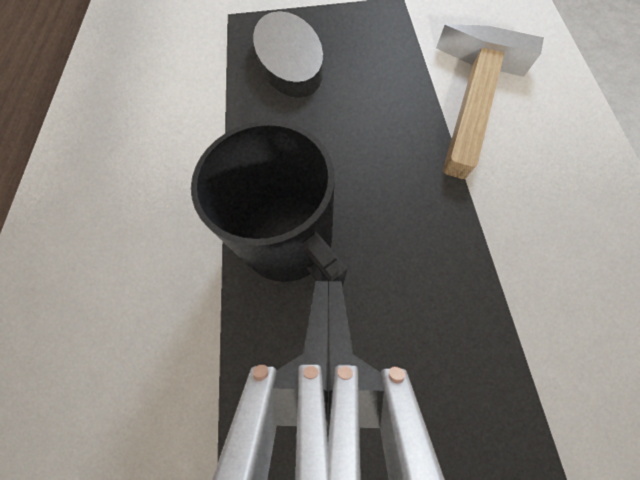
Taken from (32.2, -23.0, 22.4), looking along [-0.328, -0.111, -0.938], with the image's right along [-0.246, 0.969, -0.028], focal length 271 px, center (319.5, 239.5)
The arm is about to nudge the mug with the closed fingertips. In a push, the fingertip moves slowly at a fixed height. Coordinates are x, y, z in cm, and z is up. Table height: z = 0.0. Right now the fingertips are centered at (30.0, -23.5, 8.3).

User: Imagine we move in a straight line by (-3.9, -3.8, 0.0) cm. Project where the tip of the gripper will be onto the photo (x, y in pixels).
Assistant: (281, 212)

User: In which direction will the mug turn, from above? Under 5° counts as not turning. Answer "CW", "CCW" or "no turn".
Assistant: no turn
